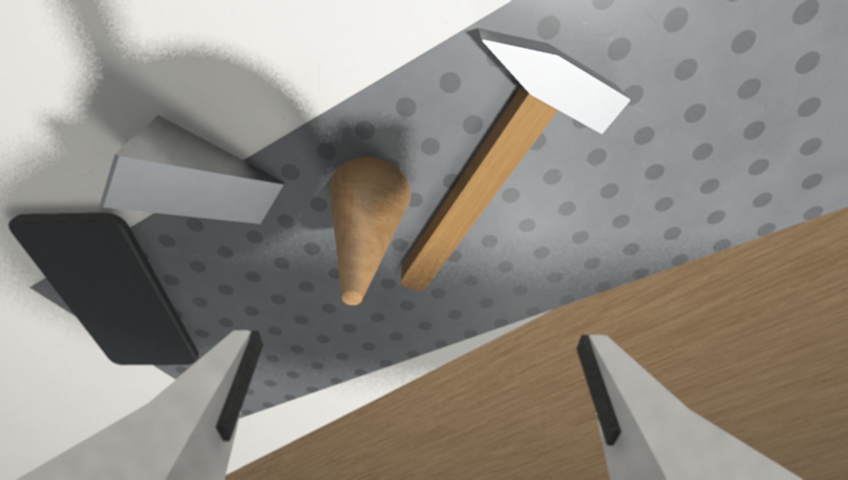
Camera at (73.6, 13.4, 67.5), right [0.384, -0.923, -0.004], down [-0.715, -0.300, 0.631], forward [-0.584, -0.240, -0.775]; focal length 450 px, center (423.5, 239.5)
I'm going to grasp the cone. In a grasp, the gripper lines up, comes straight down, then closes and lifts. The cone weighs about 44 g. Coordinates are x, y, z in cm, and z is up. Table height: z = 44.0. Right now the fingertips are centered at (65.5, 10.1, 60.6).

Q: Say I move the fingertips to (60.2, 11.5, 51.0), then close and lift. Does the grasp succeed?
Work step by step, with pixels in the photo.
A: Open fingertips: (271, 233) and (435, 235)
Their height above the table: 7.0 cm
Way in: clear.
Between the pads: nothing. They close 1.1 cm to the side of it.
Answer: No.
